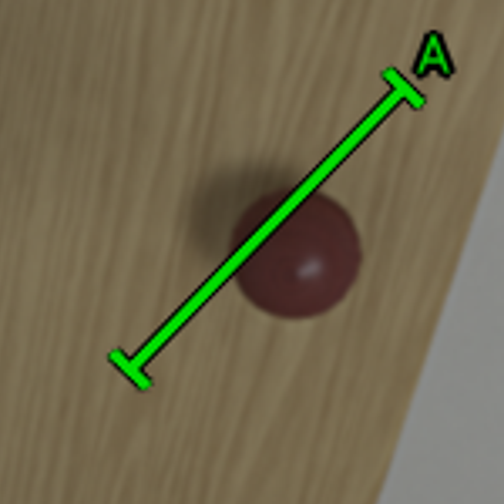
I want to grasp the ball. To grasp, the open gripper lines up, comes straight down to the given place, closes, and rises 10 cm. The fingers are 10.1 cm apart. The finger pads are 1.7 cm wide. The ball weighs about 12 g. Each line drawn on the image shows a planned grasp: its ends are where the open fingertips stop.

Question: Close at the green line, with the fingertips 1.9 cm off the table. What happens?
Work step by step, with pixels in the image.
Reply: Open fingertips: [130, 369] and [403, 88]
Way in: clear.
The fingers overlap it by 1.4 cm from their tips.
Width at the pads: 3.1 cm
Once gripped, the pads press on it about 15° from head-on.
Weight: about 12 g
Center of mass: [295, 253], 0.9 cm horizontally from the middle of where it's gripped
The pads can hold that.
Answer: It's held firmly, and lifts cleanly.
